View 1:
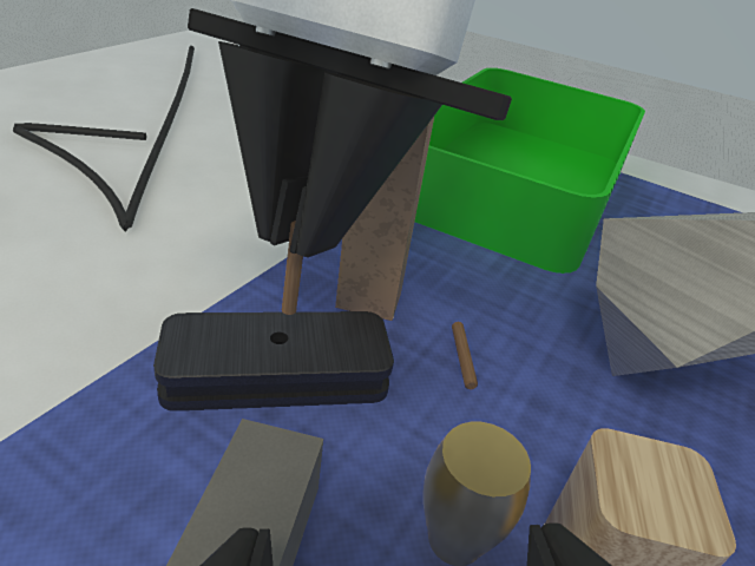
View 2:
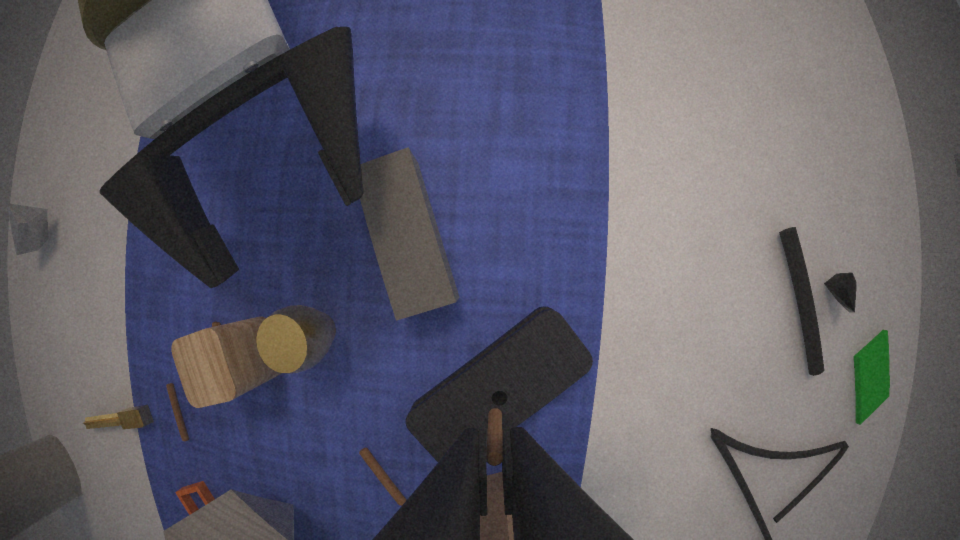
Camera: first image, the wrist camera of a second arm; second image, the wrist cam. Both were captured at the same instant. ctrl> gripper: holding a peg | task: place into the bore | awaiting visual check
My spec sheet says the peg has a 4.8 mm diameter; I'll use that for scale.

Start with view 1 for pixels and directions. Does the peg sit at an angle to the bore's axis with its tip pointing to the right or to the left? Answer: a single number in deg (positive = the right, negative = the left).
-3

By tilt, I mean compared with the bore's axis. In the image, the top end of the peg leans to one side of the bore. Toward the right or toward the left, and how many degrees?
Toward the right, 3°

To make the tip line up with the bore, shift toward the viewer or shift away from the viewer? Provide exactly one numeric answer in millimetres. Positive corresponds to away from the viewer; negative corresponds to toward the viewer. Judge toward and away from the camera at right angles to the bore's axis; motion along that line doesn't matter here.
-1

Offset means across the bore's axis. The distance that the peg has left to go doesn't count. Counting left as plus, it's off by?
-3 mm

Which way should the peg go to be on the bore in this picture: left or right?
left
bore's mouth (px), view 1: (279, 338)
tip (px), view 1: (288, 311)
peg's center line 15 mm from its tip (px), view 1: (293, 273)
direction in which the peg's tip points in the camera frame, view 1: [-0.18, 0.81, 0.56]
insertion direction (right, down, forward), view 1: [-0.12, 0.80, 0.59]
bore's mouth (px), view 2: (499, 398)
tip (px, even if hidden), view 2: (495, 413)
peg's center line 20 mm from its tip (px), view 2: (494, 439)
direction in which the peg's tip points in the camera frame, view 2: [0.04, -0.06, 1.00]
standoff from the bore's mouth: 11 mm
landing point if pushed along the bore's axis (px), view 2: (494, 403)
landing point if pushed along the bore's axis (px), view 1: (287, 337)
